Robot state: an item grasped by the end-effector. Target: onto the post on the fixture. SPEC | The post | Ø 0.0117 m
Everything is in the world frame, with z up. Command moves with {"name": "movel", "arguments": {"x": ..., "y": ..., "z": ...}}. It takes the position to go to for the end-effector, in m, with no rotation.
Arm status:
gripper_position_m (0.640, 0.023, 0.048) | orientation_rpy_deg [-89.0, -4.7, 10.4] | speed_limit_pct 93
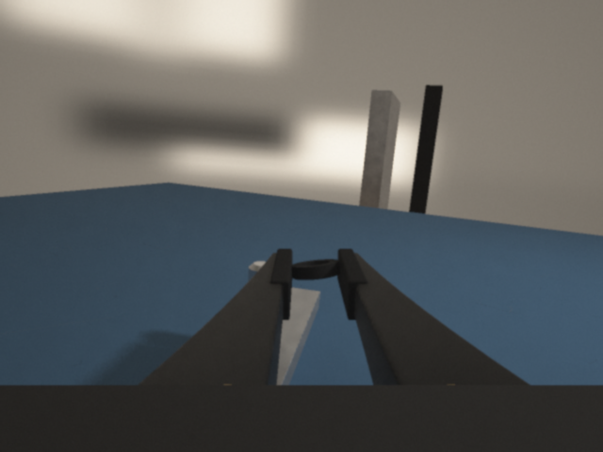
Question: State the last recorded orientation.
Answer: [-89.0, -4.7, 10.4]

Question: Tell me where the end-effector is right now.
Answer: (0.640, 0.023, 0.048)

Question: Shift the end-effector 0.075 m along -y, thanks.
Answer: {"name": "movel", "arguments": {"x": 0.640, "y": -0.052, "z": 0.048}}
